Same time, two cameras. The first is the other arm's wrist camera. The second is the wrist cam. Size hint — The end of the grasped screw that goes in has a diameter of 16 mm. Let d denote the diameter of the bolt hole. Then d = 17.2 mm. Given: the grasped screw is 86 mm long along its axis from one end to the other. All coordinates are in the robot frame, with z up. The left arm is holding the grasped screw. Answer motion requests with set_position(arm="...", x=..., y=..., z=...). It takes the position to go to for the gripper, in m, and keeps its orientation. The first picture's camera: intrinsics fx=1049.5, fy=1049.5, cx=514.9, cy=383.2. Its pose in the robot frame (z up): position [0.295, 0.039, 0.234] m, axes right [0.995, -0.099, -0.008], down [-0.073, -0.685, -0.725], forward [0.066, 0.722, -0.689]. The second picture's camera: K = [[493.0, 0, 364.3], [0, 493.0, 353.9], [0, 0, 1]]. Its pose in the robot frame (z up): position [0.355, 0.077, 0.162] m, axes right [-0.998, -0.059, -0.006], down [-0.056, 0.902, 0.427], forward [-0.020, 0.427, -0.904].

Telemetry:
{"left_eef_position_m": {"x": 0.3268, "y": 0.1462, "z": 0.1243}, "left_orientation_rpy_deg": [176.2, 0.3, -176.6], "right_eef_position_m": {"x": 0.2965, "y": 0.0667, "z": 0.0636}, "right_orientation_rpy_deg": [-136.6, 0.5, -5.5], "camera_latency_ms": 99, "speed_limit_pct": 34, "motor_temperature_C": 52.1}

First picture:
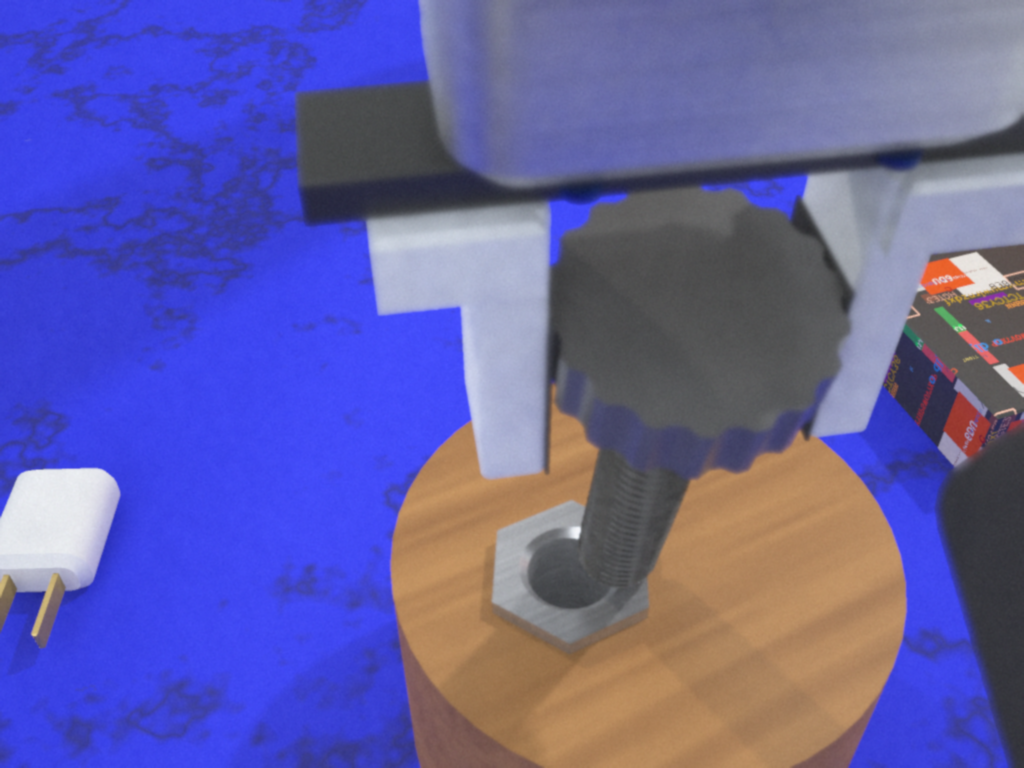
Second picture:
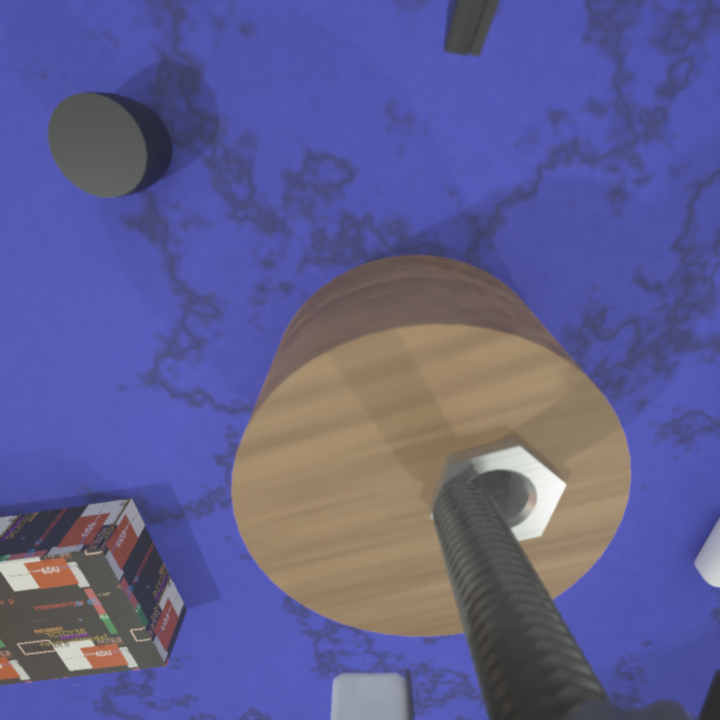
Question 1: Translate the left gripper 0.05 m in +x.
set_position(arm="left", x=0.3768, y=0.1462, z=0.1243)
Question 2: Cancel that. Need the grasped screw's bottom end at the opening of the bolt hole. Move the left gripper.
set_position(arm="left", x=0.3178, y=0.1458, z=0.1207)
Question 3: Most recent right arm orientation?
[-136.6, 0.5, -5.5]
